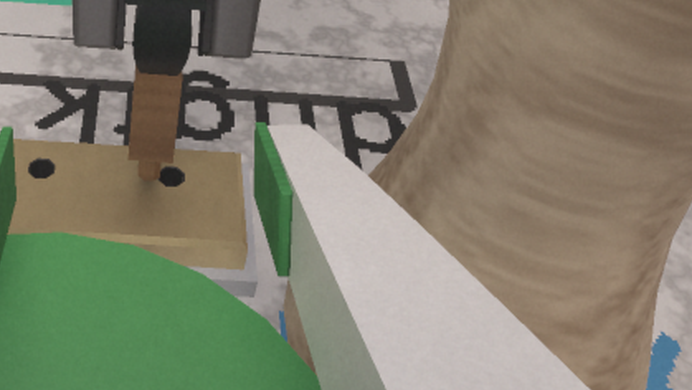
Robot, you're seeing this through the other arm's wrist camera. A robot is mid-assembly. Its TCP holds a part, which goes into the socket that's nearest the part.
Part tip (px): [148, 173]
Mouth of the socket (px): [171, 176]
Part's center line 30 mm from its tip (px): [162, 33]
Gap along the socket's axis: 1 mm
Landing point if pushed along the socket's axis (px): [148, 179]
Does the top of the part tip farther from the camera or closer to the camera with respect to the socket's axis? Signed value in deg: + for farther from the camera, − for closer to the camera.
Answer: 8.8
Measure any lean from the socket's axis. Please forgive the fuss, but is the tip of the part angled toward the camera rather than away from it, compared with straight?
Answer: Yes
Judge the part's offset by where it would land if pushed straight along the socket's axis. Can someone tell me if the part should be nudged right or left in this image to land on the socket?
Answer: It should be nudged right.
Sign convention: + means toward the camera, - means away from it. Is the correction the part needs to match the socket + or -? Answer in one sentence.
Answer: The correction is -.
